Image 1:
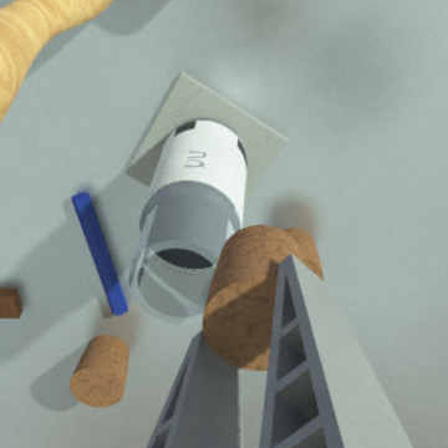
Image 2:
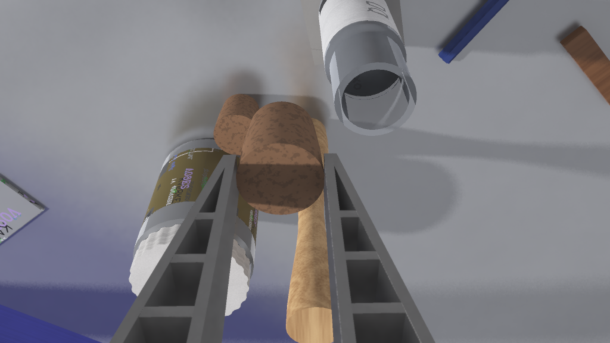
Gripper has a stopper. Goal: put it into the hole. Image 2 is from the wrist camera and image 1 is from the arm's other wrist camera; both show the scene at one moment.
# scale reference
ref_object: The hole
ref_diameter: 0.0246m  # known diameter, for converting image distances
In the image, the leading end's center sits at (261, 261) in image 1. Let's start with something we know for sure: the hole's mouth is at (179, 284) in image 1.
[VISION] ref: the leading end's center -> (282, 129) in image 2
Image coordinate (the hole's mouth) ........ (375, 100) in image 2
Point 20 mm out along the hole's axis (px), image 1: (171, 324)
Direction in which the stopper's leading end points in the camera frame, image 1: [-0.02, -0.58, 0.81]
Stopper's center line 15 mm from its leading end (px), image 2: (281, 155)
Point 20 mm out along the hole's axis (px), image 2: (383, 129)
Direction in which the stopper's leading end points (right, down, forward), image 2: [-0.02, -0.58, 0.81]
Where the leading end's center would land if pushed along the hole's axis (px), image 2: (283, 96)
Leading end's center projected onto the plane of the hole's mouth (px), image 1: (262, 218)
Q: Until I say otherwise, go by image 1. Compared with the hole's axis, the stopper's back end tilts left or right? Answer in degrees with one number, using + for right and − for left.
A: 0
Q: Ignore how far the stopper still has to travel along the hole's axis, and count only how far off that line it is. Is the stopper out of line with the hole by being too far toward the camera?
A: Yes
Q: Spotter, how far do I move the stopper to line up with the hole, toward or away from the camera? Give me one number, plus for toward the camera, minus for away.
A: -25.7 mm
